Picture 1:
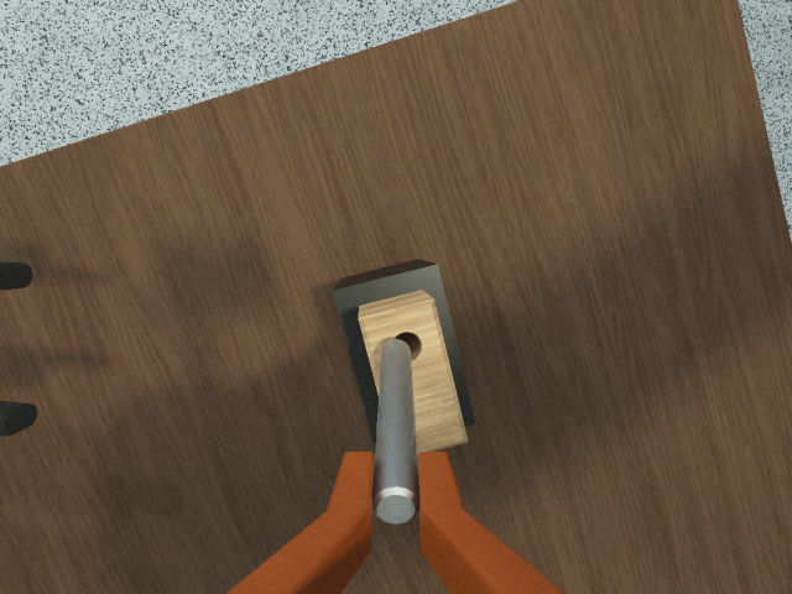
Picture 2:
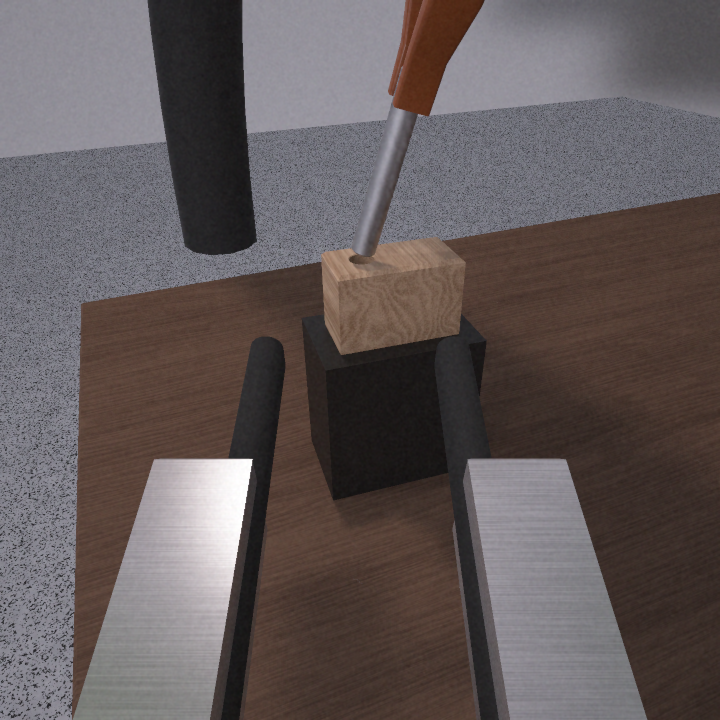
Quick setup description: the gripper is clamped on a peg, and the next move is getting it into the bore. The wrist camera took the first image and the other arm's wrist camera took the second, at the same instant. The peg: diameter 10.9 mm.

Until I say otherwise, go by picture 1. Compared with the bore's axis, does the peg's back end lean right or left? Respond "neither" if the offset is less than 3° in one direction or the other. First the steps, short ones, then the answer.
Tip at (396, 350)
50 mm back along its center line: (396, 436)
If it were straight, that would be at (408, 391)
The difference has a component of 11.7 px left
At about 3.63 px/mm, that's 11.7 / 3.63 = 3.2 mm
Its back end leans asin(3.2 / 50) = 4° that way, so its tip points right
Answer: Left

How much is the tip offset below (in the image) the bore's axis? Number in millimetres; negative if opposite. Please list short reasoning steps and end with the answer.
Tip at (396, 350), bore at (406, 347)
Gap along the axis ≈ 5.2 mm
Pushed straight in, it lands at (395, 347)
Its miss has a component of 0.4 px down in the image
Scale that way ≈ 2.55 px/mm
Offset = 0.4 / 2.55 = 0.2 mm
Answer: 0.2

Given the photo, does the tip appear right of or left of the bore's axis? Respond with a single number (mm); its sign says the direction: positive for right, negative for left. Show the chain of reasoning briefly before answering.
Tip at (396, 350), bore at (406, 347)
Gap along the axis ≈ 5.2 mm
Pushed straight in, it lands at (395, 347)
Its miss has a component of 11.6 px left
Scale that way ≈ 2.58 px/mm
Offset = 11.6 / 2.58 = 4.5 mm
Answer: -4.5

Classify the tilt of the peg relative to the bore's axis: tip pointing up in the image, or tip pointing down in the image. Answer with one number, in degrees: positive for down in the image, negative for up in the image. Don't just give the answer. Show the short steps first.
Tip at (396, 350)
50 mm back along its center line: (396, 436)
If it were straight, that would be at (408, 391)
The difference has a component of 47.1 px down in the image
At about 3.52 px/mm, that's 47.1 / 3.52 = 13.4 mm
Its back end leans asin(13.4 / 50) = 16° that way, so its tip points up in the image
Answer: -16

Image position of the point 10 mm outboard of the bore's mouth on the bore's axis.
(409, 353)

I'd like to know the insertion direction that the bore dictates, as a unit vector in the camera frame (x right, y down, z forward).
[-0.07, -0.11, 0.99]

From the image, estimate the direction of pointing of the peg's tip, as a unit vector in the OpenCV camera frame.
[0.00, -0.37, 0.93]

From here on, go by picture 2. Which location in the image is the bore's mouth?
(361, 258)

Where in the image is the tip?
(362, 252)

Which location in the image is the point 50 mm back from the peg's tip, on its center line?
(395, 139)

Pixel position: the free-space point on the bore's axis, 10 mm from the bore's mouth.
(361, 237)

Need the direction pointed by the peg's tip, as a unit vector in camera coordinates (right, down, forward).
[-0.26, 0.77, 0.58]

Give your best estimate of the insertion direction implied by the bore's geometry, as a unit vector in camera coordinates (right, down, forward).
[0.01, 0.83, 0.56]

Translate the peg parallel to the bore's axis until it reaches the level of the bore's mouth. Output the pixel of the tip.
(362, 262)

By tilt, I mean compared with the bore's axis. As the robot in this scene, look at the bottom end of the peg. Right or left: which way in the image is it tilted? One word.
left

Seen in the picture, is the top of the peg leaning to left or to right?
right
